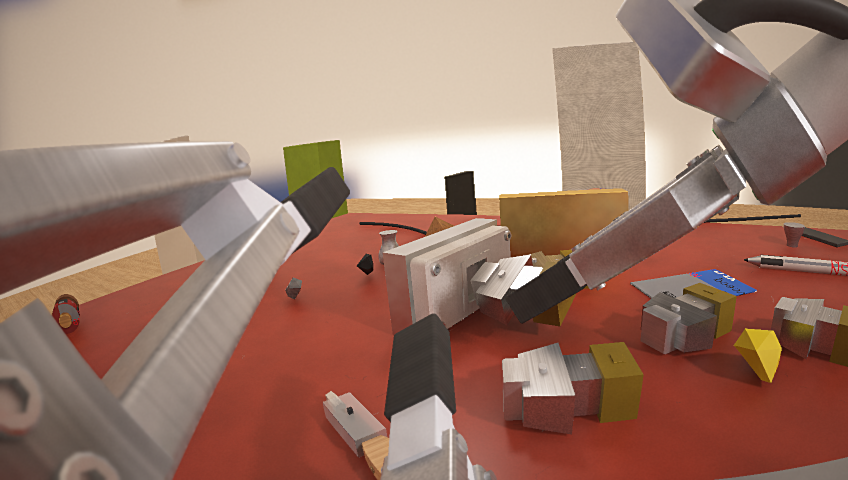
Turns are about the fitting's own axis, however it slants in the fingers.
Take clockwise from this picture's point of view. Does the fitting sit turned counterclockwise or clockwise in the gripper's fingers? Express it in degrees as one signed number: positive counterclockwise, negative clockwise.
+18
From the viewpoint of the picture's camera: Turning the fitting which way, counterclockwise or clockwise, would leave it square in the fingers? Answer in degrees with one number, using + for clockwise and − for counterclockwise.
+18
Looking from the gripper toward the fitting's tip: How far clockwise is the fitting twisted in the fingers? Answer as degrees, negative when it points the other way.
-18
